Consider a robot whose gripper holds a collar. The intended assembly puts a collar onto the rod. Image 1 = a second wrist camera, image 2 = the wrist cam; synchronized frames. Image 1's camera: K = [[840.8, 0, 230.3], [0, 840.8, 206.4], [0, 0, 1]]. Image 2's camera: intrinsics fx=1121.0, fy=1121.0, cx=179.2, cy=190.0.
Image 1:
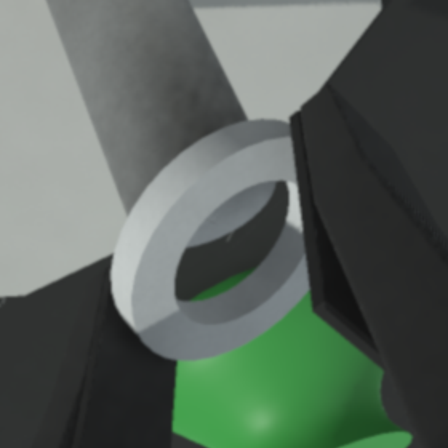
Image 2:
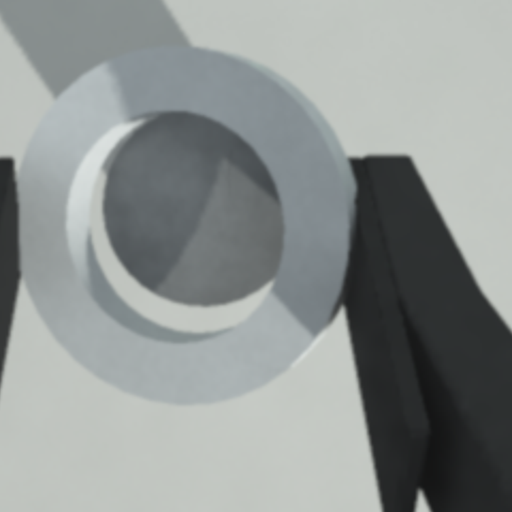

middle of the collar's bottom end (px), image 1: (223, 233)
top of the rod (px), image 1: (205, 204)
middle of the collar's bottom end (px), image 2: (190, 221)
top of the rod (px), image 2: (203, 206)
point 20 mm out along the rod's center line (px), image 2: (210, 225)
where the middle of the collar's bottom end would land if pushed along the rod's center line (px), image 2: (190, 216)
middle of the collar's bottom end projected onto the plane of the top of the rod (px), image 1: (207, 196)
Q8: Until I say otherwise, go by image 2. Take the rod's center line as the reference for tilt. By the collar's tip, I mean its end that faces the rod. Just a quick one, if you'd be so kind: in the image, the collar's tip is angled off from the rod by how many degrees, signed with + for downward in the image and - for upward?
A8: -2°
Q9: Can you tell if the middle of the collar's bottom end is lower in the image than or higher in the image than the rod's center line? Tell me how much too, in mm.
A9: lower, 0.9 mm
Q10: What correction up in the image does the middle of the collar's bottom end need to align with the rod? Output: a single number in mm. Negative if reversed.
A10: 0.9
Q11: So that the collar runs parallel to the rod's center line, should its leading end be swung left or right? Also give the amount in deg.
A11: left, 21 degrees
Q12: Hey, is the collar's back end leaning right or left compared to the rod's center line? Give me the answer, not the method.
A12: left
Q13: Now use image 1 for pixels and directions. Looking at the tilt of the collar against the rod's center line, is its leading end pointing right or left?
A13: left
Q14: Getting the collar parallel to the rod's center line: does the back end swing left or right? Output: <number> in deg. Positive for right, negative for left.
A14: -18
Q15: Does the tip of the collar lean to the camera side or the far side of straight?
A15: It leans to the far side, by 12°.
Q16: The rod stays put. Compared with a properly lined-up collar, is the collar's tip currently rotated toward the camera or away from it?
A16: The tip is rotated 12° away from the camera.
